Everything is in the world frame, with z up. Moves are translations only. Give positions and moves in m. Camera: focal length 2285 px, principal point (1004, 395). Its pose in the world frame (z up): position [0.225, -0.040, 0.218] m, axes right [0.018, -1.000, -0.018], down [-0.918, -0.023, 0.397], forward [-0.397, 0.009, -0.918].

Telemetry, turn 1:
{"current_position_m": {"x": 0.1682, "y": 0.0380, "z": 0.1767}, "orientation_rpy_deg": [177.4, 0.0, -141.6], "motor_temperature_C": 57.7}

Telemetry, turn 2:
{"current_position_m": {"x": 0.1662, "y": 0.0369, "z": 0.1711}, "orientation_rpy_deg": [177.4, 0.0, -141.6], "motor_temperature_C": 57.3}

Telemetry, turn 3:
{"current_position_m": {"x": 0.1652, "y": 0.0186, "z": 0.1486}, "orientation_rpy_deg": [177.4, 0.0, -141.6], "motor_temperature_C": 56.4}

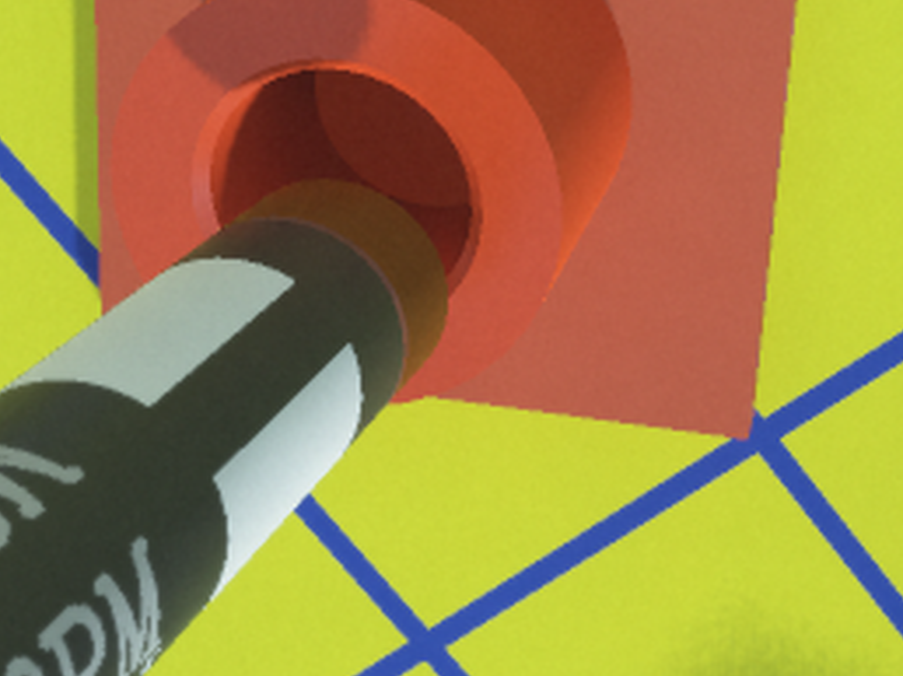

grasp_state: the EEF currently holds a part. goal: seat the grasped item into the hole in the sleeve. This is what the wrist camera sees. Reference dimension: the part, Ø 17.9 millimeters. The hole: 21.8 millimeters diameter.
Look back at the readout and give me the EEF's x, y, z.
{"x": 0.1652, "y": 0.0186, "z": 0.1486}
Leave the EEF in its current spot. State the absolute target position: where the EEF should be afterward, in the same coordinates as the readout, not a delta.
{"x": 0.1652, "y": 0.0186, "z": 0.1486}
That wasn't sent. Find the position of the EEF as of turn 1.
{"x": 0.1682, "y": 0.0380, "z": 0.1767}
